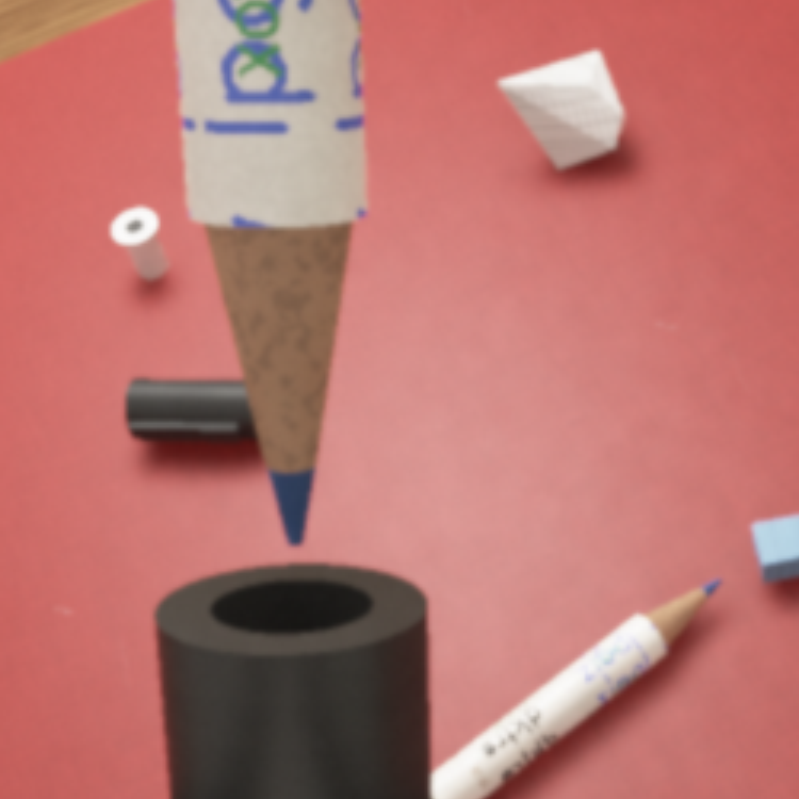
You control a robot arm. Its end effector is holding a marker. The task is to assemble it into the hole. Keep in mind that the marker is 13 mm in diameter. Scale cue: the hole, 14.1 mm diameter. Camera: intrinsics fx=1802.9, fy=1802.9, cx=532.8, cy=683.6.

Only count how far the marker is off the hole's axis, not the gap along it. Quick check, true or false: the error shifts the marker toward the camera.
True
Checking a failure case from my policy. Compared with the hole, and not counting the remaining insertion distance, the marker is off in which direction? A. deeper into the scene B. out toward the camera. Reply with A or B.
B
